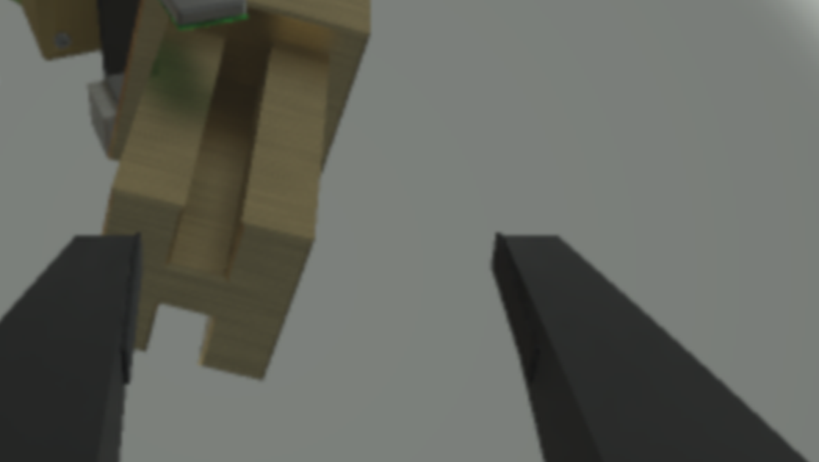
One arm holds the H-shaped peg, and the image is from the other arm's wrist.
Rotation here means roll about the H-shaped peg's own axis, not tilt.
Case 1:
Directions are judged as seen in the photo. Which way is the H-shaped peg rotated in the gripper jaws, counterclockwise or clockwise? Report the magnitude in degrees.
clockwise, 15°
